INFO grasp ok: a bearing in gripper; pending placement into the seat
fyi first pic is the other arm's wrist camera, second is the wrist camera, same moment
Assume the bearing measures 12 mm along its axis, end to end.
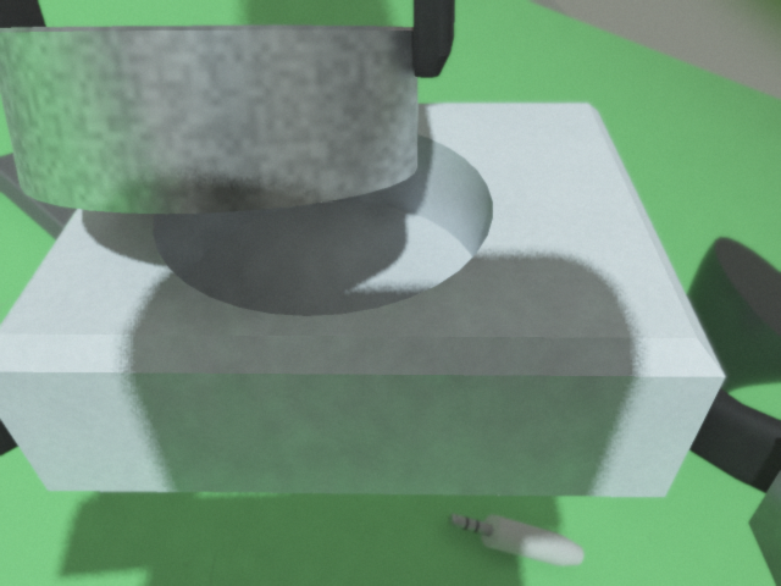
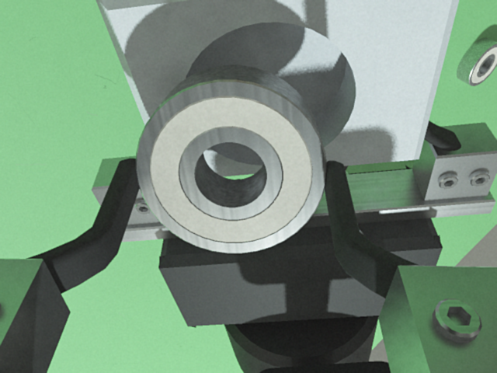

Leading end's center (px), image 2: [235, 150]
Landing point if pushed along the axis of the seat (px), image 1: [243, 229]
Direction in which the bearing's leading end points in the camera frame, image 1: [0.01, 0.93, 0.36]
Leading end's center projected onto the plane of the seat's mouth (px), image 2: [235, 128]
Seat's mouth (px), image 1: [325, 200]
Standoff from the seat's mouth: 7 mm
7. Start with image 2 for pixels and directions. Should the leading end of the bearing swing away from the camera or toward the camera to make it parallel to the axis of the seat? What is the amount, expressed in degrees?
Toward, 20.2 degrees
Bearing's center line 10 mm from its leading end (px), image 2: [231, 171]
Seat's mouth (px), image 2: [269, 104]
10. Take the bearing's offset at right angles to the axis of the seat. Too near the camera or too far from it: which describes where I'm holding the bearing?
Too far from it.
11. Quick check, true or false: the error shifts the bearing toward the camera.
False
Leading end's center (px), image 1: [231, 167]
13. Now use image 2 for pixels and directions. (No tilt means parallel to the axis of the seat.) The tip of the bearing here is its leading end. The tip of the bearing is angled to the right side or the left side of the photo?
It is angled to the right side.
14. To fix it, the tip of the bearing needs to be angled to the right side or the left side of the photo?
It needs to be angled to the left side.
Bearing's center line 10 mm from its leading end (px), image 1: [220, 53]
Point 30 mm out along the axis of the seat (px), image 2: [276, 219]
